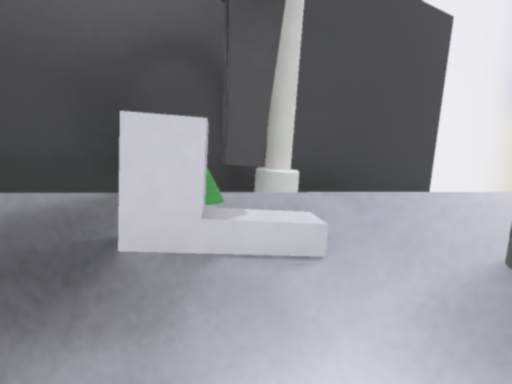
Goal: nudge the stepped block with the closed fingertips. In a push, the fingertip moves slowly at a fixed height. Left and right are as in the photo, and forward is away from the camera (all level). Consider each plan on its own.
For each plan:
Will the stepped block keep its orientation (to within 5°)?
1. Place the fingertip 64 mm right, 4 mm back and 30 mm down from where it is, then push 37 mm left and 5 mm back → Yes.
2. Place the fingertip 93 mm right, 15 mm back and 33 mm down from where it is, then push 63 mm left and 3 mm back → Yes.
